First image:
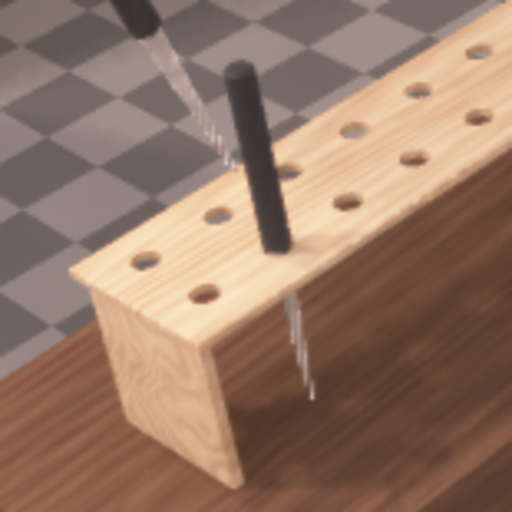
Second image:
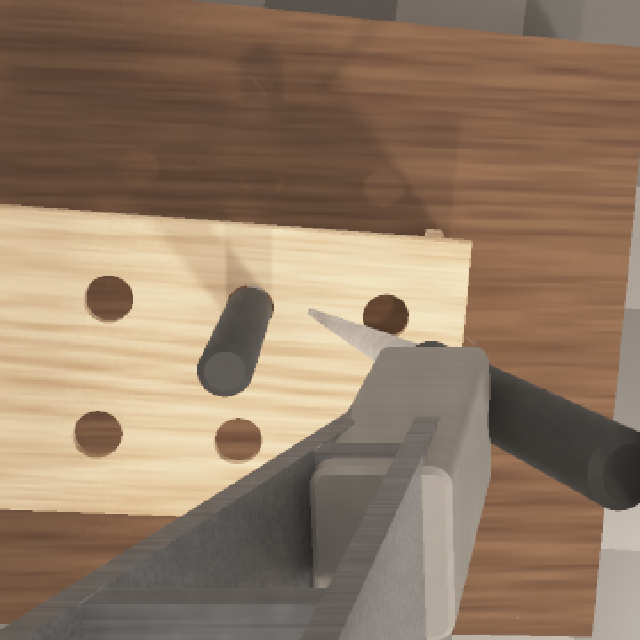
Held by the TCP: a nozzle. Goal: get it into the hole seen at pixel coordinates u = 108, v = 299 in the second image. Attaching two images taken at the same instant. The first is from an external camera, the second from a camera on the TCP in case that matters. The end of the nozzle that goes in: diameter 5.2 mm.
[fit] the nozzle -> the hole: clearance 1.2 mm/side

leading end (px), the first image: (235, 169)
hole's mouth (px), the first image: (347, 201)
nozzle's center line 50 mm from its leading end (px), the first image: (138, 14)
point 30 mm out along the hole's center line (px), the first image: (326, 93)
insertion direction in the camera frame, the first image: [0.13, 0.81, 0.57]
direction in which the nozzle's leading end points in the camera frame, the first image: [0.32, 0.62, 0.72]
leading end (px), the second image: (310, 311)
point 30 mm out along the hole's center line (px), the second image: (73, 333)
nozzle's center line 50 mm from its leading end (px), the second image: (439, 377)
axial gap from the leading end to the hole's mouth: 29.0 mm
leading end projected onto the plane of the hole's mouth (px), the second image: (315, 281)
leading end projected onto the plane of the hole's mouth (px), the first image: (259, 275)
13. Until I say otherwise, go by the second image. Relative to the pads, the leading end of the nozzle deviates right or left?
left
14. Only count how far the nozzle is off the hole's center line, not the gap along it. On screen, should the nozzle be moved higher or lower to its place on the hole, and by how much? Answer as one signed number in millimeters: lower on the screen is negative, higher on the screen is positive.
-1.8 mm
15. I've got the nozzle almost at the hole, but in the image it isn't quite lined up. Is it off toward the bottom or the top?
top
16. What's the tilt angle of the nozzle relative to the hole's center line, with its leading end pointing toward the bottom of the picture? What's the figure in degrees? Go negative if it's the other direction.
0
